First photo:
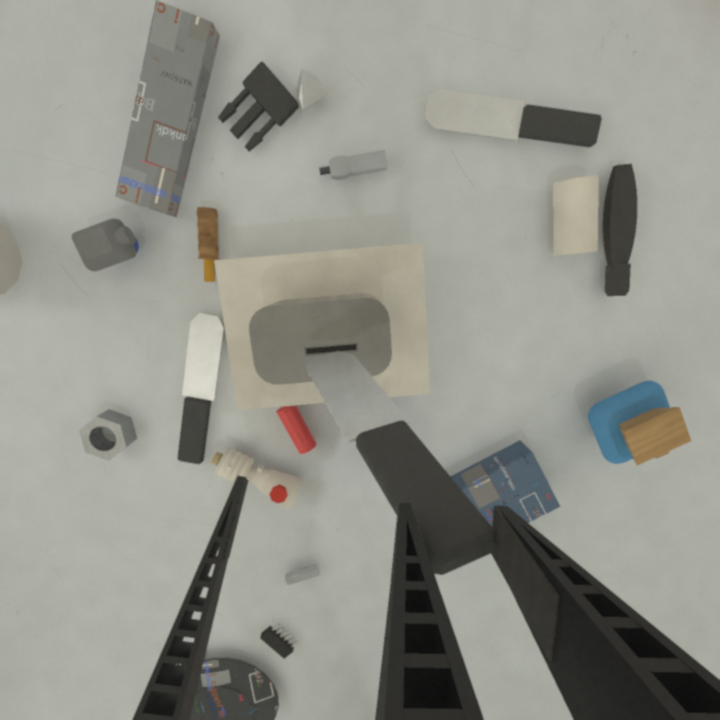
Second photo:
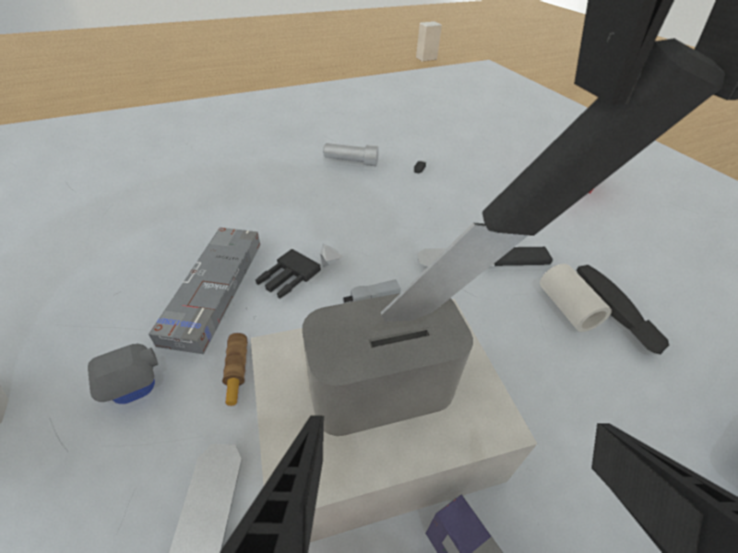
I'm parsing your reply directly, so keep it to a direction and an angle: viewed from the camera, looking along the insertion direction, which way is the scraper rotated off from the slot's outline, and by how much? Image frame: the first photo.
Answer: counterclockwise 2°
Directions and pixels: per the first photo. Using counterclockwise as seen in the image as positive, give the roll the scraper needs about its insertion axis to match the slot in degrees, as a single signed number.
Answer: -2
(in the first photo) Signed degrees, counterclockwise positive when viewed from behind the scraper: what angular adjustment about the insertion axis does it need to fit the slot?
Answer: -2
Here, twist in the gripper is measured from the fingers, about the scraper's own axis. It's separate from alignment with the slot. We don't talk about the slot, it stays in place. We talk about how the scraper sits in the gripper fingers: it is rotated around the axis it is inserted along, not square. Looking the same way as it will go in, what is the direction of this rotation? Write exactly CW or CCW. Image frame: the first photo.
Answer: CCW
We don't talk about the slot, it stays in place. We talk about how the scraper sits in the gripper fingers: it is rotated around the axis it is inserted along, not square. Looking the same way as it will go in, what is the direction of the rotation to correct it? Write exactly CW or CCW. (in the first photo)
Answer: CW
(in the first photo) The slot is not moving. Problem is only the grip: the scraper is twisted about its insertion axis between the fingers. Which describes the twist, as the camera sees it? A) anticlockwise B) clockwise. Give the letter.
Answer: A
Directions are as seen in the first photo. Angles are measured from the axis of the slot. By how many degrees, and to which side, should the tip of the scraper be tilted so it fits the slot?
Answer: 20° to the right
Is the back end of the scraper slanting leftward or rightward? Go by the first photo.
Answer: It slants rightward.
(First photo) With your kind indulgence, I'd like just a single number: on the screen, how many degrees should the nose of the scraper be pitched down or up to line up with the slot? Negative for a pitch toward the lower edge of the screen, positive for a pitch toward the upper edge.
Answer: -15°
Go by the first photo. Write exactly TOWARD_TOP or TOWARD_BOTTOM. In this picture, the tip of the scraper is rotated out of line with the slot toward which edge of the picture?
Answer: TOWARD_TOP
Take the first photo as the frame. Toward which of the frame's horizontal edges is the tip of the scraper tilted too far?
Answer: Toward the top edge
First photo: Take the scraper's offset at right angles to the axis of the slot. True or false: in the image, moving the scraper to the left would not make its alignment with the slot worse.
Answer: False
